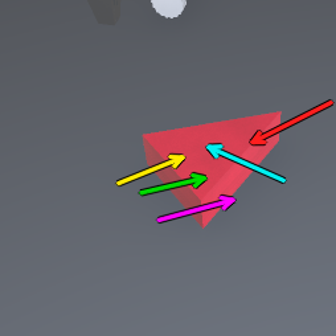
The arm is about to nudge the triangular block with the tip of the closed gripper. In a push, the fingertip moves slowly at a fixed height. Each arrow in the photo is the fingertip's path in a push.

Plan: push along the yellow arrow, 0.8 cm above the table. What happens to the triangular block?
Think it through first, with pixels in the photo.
The push goes from [118, 183] to [182, 157].
In the photo, it goes mostly right.
The center of mass is at [209, 161].
The push's line passes above the center of mass.
Pushing right, above the center of mass, turns it clockwise.
Answer: It slides, and turns clockwise by about 25° (seen from above).
